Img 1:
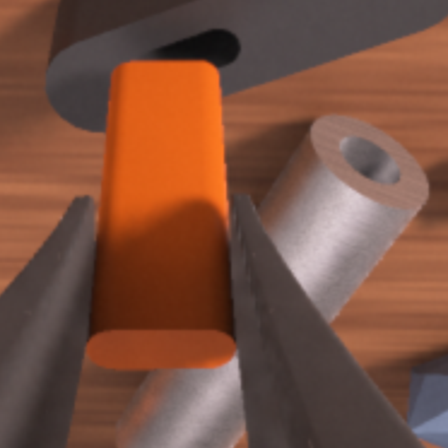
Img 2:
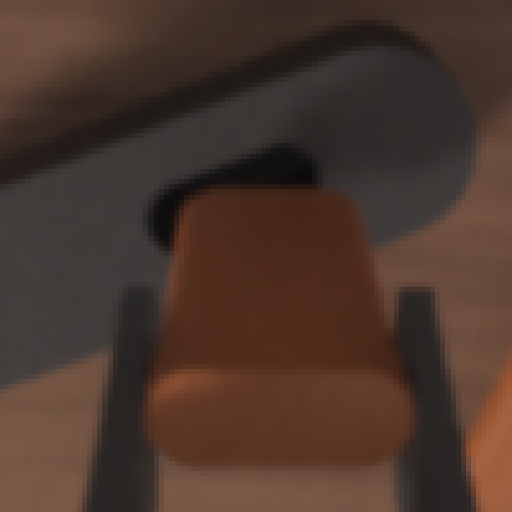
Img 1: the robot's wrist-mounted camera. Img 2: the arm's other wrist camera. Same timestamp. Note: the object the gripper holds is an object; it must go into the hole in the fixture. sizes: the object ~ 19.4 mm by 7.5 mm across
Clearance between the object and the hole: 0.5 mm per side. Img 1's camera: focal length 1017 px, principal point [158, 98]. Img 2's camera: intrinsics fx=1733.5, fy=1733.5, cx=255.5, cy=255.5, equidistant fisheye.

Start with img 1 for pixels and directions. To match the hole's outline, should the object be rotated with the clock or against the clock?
against
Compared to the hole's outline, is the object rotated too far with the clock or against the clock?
with
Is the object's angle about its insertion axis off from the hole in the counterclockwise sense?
No.
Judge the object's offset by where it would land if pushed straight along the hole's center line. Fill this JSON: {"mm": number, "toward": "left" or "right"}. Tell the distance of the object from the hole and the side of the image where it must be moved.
{"mm": 4, "toward": "right"}
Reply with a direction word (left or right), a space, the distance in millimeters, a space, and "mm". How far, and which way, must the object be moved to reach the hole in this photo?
right 4 mm
